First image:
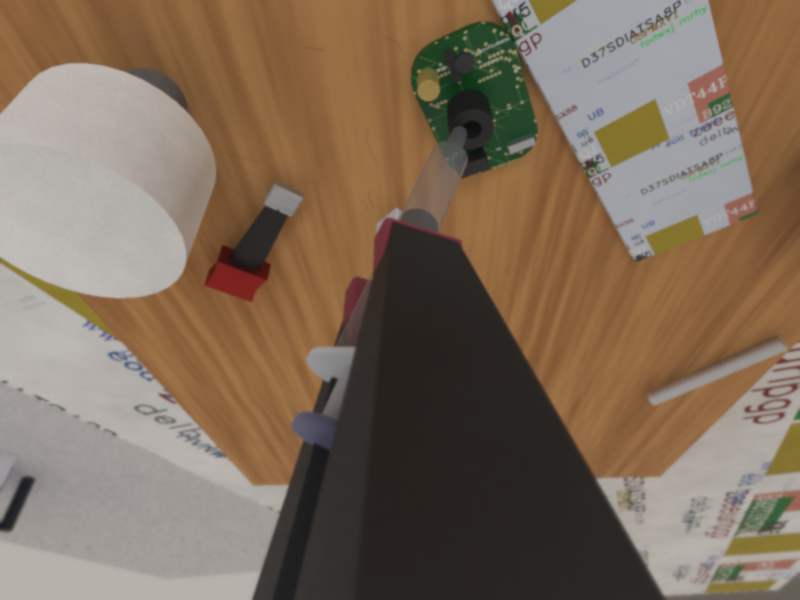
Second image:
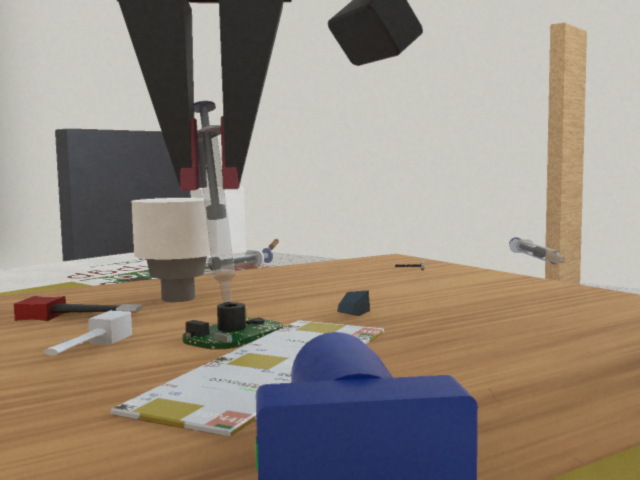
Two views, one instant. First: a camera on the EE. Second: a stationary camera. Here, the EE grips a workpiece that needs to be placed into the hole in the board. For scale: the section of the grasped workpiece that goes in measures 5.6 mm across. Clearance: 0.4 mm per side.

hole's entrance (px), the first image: [471, 129]
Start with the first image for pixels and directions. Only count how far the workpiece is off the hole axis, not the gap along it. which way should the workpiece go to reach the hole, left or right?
right
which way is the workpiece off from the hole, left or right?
left
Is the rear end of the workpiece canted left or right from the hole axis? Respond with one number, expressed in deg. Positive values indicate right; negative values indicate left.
-17
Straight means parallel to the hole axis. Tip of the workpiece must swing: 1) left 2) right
1
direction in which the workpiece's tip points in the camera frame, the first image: [0.31, -0.74, 0.60]
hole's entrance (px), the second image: [231, 305]
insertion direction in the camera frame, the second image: [0.02, 0.99, 0.11]
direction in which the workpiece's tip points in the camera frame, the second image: [0.15, 0.97, -0.17]
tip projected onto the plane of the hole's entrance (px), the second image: [227, 304]
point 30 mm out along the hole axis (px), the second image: [229, 246]
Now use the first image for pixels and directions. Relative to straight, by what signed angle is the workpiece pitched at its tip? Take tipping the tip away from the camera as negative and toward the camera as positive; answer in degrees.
-5°
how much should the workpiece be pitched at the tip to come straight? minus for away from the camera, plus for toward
+5°
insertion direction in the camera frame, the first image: [0.00, -0.78, 0.62]
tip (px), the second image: [227, 302]
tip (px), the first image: [460, 132]
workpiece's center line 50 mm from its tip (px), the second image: [215, 207]
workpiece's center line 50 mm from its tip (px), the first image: [413, 238]
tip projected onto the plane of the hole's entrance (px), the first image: [459, 131]
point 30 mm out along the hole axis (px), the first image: [481, 191]
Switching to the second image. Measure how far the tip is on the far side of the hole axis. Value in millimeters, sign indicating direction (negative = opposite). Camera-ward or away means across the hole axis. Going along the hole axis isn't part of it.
3.2
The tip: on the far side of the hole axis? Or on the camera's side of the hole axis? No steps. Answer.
far side
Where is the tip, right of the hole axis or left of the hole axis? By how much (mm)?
left, 1.7 mm
